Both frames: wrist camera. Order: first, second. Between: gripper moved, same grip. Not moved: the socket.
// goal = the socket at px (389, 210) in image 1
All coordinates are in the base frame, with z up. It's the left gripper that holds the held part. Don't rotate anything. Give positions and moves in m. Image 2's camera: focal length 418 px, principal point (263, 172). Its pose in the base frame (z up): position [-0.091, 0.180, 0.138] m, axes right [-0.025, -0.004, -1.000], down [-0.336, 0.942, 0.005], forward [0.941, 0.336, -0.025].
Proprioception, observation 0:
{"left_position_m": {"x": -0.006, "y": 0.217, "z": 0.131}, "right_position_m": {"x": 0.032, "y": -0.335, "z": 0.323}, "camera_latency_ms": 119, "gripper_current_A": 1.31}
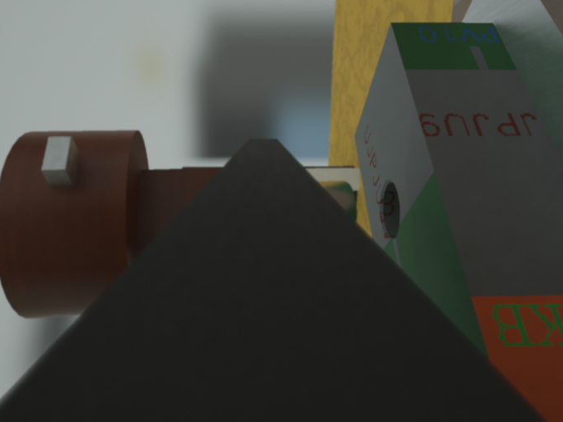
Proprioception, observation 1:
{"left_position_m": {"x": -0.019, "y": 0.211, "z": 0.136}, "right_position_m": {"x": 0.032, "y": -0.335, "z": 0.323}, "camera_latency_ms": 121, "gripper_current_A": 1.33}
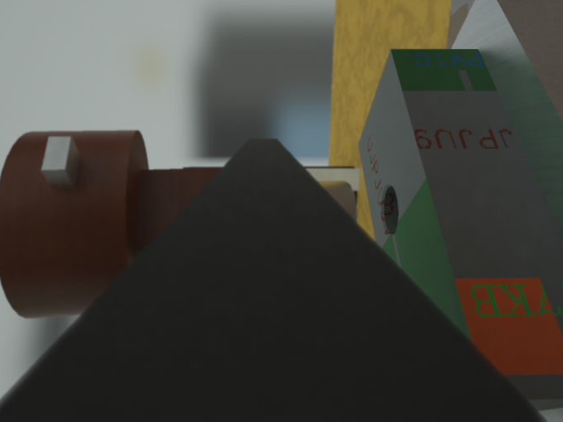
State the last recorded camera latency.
121 ms
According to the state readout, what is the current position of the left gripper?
{"x": -0.019, "y": 0.211, "z": 0.136}
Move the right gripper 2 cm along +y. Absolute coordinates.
{"x": 0.032, "y": -0.315, "z": 0.323}
